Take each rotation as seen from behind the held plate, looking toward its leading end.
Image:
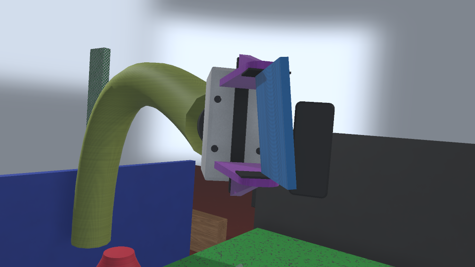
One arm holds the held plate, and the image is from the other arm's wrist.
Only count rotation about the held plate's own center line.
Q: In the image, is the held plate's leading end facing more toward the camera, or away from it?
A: toward
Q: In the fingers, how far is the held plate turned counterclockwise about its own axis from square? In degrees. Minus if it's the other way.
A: -7
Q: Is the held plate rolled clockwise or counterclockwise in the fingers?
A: clockwise
